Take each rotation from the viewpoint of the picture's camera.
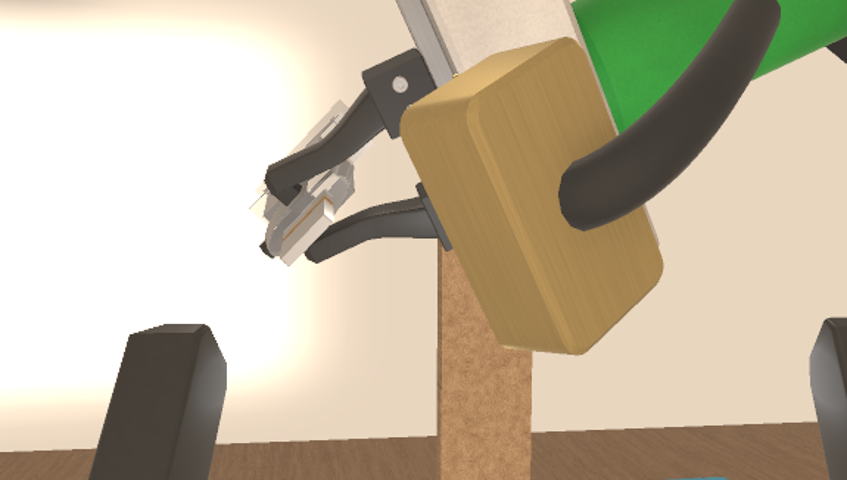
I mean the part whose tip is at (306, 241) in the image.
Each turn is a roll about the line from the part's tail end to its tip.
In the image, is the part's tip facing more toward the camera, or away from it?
toward

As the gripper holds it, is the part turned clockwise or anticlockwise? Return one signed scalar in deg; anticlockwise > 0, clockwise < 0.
21

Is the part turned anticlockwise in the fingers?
yes
